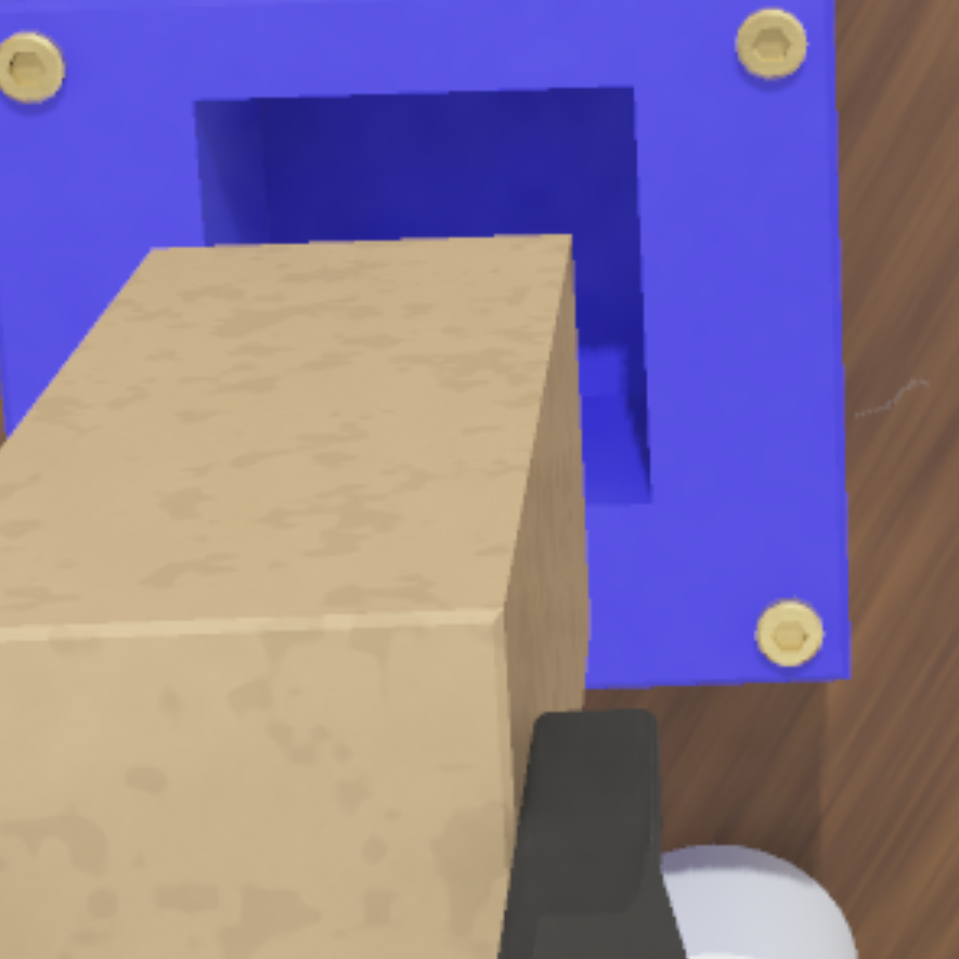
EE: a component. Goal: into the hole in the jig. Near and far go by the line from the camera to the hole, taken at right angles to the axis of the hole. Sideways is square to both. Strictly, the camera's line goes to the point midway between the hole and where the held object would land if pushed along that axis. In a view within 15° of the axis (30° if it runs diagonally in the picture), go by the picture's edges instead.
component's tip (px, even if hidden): x=376, y=438
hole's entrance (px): x=426, y=305
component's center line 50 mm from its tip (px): x=285, y=693
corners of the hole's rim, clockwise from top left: x=192, y=100, x=634, y=85, x=651, y=503, x=225, y=518
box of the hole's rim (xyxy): [192, 85, 651, 518]
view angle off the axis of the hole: 16°
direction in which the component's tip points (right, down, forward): [-0.03, -0.24, 0.97]
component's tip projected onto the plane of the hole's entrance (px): x=426, y=305
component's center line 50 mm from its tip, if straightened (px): x=280, y=693
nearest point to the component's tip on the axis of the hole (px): x=376, y=439
